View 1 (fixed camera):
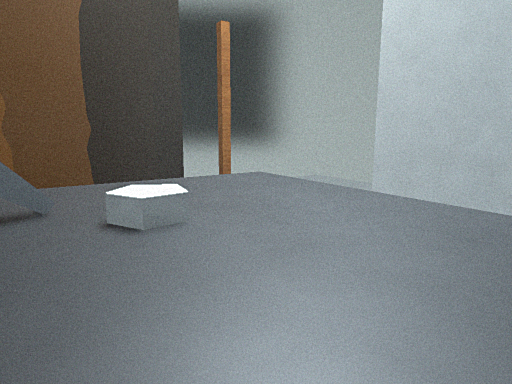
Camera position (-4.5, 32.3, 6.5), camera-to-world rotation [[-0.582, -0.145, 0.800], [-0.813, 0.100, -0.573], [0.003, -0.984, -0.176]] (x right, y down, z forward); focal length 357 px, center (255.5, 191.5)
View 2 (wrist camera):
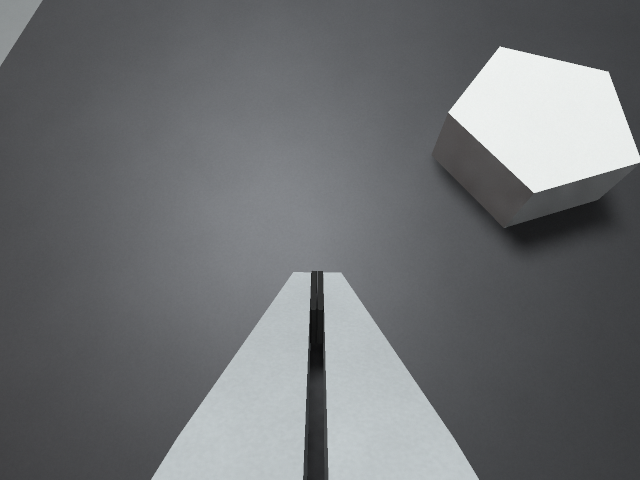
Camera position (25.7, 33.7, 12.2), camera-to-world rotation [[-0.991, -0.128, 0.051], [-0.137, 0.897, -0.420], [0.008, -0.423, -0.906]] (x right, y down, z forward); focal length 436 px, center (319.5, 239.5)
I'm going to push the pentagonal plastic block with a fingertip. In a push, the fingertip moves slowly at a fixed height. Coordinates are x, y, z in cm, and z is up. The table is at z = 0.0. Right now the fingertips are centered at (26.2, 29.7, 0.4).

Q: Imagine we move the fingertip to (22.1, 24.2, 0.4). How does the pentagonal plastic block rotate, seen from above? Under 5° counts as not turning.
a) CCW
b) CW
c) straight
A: b
